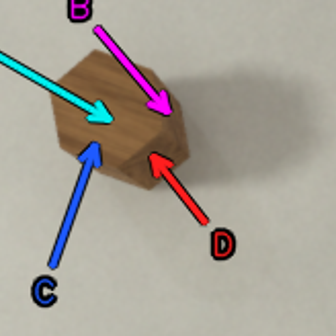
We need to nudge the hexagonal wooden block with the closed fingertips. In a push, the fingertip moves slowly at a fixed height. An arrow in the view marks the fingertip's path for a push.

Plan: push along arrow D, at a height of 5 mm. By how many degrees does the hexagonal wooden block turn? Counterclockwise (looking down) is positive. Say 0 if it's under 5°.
0
